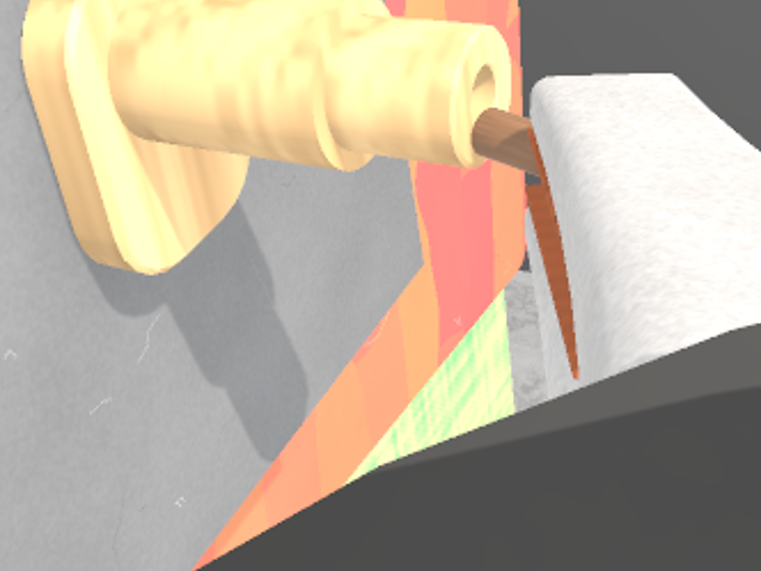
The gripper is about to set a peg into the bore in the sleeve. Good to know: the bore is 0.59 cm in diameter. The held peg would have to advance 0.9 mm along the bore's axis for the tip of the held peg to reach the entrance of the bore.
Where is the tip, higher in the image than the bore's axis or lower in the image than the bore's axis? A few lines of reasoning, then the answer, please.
Tip at (487, 131), bore at (484, 97)
Gap along the axis ≈ 0.9 mm
Pushed straight in, it lands at (479, 130)
Its miss has a component of 33.1 px down in the image
Scale that way ≈ 10.87 px/mm
Offset = 33.1 / 10.87 = 3.0 mm
Answer: lower
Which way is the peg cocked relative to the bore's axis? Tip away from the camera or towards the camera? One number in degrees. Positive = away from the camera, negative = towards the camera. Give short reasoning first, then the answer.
If it were straight, the peg would be seen about 67° from end-on
It's seen about 52° from end-on
Its rear end leans 67 - 52 = 15° towards the camera, so its tip points away from the camera
Answer: 15
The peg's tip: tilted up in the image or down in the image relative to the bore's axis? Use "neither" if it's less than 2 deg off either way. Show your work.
Tip at (487, 131)
10 mm back along its center line: (574, 161)
If it were straight, that would be at (592, 145)
The difference has a component of 17.4 px down in the image
At about 11.46 px/mm, that's 17.4 / 11.46 = 1.5 mm
Its rear end leans asin(1.5 / 10) = 9° that way, so its tip points up in the image
Answer: up
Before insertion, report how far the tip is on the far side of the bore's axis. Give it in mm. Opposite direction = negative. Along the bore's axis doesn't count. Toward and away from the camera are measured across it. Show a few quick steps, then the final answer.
Tip at (487, 131), bore at (484, 97)
Gap along the axis ≈ 0.9 mm
Pushed straight in, it lands at (479, 130)
Its miss has a component of 1.2 px towards the camera
Scale that way ≈ 4.26 px/mm
Offset = 1.2 / 4.26 = 0.3 mm
Answer: -0.3
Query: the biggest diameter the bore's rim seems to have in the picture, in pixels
64
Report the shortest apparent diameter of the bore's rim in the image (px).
25
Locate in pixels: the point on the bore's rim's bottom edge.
(480, 129)
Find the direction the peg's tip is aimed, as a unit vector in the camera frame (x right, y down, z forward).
[-0.67, -0.29, 0.68]
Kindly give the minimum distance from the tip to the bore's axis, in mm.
3.1
